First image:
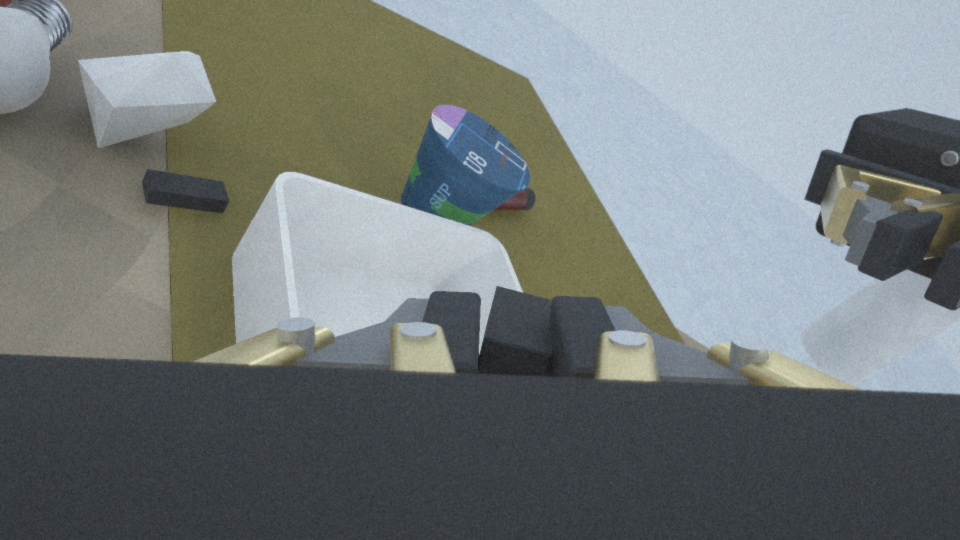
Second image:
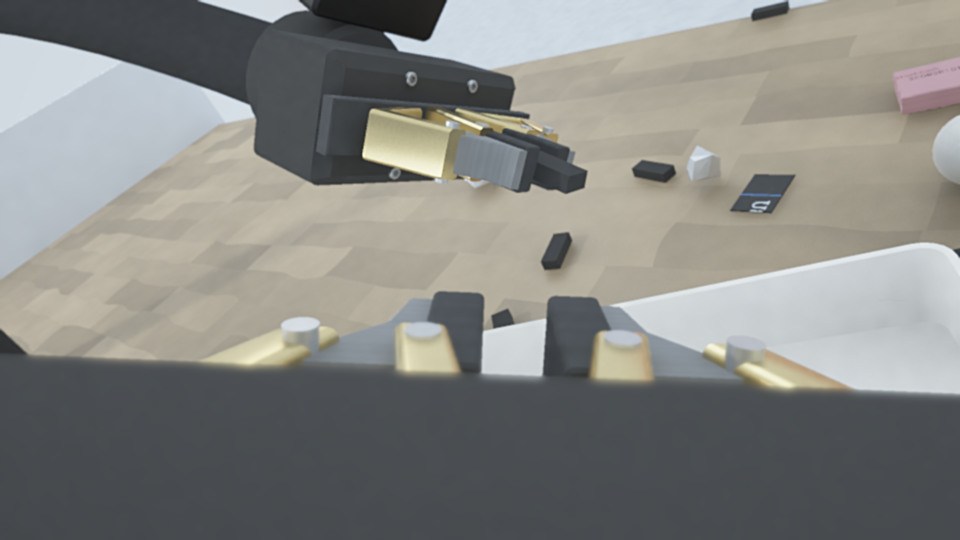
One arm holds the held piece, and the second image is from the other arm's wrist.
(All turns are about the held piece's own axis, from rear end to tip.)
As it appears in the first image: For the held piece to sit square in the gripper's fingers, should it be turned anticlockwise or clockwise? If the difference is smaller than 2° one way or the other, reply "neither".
anticlockwise

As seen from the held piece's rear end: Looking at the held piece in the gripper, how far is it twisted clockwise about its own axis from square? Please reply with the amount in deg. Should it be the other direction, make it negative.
+12

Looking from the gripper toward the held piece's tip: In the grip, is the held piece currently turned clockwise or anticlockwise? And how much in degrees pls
clockwise, 12°
